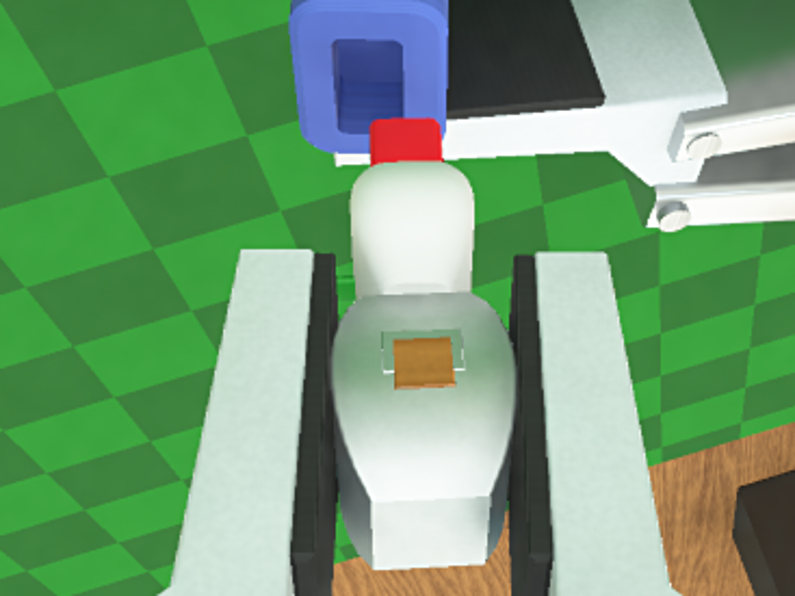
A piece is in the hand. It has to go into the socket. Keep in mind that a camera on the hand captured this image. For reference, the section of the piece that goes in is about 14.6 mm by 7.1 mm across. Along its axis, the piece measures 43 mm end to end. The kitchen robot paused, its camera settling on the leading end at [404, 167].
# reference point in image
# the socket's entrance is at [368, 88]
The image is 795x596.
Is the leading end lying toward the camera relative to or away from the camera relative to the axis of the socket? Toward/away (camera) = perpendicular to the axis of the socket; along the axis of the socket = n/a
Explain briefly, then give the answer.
Leading end at [404, 167], socket at [368, 88]
Gap along the axis ≈ 9.1 mm
Pushed straight in, it lands at [407, 99]
Its miss has a component of 8.6 px away from the camera
Scale that way ≈ 6.3 px/mm
Offset = 8.6 / 6.3 = 1.4 mm
So: away
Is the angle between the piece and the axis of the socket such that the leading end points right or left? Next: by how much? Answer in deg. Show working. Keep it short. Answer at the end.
Leading end at [404, 167]
30 mm back along its center line: [421, 407]
If it were straight, that would be at [395, 423]
The difference has a component of 24.4 px right
At about 10.96 px/mm, that's 24.4 / 10.96 = 2.2 mm
Its tail end leans asin(2.2 / 30) = 4° that way, so its leading end points left
So: left, 4°
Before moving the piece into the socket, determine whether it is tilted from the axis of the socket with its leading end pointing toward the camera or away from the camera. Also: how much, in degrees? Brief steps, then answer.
If it were straight, the piece would be seen about 52° from end-on
It's seen about 46° from end-on
Its tail end leans 52 - 46 = 6° toward the camera, so its leading end points away from the camera
So: away, 6°
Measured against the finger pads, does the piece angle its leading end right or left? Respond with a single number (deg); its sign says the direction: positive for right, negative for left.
-4
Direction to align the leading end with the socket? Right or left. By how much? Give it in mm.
left, 4.1 mm
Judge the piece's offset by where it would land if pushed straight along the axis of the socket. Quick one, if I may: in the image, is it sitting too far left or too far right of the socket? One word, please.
right
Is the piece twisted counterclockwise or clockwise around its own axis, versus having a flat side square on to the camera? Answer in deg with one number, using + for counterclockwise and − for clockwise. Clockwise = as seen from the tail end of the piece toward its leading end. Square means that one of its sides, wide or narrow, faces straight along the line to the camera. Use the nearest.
-3
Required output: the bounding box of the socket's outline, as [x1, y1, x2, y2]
[330, 38, 404, 135]
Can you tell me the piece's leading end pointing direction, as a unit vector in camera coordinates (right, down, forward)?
[-0.09, -0.79, 0.61]
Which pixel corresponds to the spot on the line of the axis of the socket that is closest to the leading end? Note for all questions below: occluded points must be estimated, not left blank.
[365, 156]
